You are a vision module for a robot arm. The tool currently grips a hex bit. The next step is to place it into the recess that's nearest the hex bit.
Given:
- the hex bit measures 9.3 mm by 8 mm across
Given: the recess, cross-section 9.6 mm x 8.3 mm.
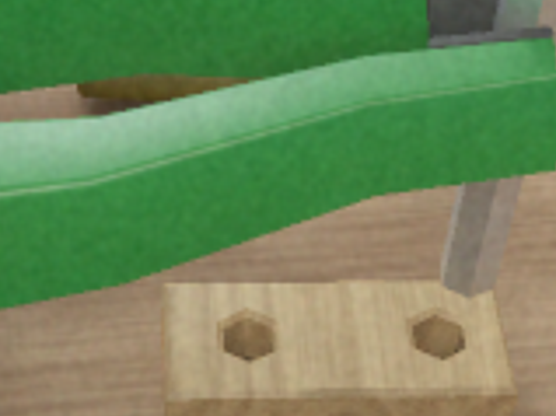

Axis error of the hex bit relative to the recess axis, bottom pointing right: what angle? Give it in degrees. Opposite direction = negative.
0
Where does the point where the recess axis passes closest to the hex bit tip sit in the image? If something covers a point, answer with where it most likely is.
[453, 273]
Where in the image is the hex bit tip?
[466, 279]
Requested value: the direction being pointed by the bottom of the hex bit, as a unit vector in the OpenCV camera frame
[-0.03, 0.64, 0.77]
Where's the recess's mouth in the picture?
[439, 333]
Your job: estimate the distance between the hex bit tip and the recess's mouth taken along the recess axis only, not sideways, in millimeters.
14 mm
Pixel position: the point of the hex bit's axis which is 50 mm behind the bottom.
[528, 23]
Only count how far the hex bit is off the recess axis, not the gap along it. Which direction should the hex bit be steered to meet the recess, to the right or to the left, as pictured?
It should be steered to the left.
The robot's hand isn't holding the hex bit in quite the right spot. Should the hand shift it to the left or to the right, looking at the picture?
It should shift it to the left.
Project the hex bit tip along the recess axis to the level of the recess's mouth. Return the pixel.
[452, 338]
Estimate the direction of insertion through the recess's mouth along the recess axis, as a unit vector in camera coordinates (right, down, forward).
[-0.03, 0.64, 0.77]
